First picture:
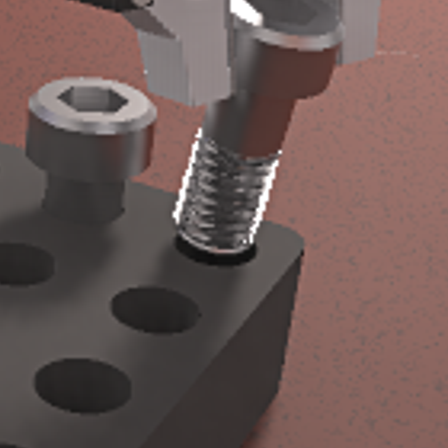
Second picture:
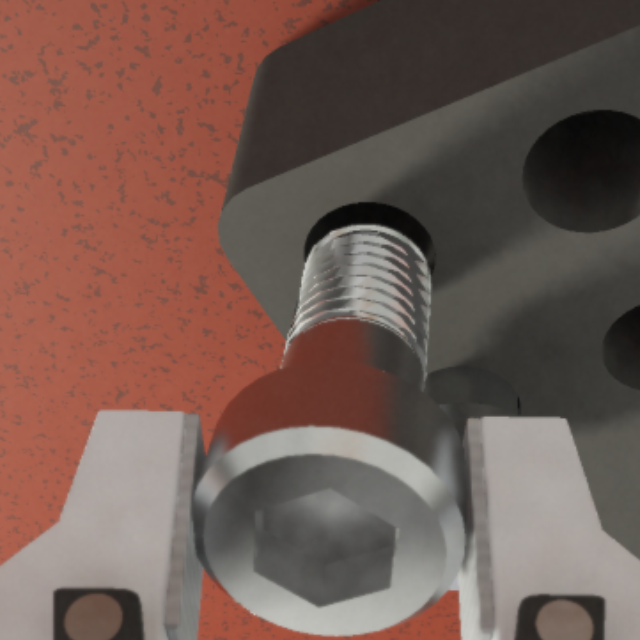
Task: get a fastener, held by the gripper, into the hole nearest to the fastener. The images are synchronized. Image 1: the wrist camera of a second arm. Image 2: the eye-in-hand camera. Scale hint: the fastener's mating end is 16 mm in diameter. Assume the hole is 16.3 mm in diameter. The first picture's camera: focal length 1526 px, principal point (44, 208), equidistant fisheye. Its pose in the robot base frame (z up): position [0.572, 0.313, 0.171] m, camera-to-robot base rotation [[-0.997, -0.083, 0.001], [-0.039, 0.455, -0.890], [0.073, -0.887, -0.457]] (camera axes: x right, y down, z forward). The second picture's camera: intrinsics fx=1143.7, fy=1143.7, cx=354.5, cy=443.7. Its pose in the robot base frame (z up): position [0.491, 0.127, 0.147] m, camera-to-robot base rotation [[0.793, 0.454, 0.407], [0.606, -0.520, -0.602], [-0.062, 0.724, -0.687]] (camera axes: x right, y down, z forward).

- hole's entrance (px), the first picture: (215, 245)
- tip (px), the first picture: (212, 232)
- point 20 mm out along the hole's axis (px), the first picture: (229, 151)
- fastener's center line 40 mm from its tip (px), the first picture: (266, 51)
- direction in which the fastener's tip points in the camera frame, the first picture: [-0.19, 0.81, 0.55]
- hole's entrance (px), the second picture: (369, 257)
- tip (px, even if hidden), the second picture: (368, 278)
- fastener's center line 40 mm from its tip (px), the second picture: (335, 484)
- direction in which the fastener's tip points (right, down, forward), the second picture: [0.09, -0.60, 0.79]
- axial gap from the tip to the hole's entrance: 2.3 mm
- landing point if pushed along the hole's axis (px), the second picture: (369, 267)
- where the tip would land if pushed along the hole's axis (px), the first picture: (210, 242)
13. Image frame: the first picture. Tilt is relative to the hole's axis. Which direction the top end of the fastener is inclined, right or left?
It is inclined to the right.
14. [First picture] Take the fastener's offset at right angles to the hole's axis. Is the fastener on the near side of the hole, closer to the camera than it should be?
No
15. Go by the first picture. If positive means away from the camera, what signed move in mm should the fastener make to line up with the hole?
-1.1 mm
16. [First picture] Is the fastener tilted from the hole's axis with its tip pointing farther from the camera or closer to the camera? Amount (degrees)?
farther, 6°
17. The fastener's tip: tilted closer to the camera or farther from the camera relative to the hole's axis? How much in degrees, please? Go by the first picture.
farther, 6°
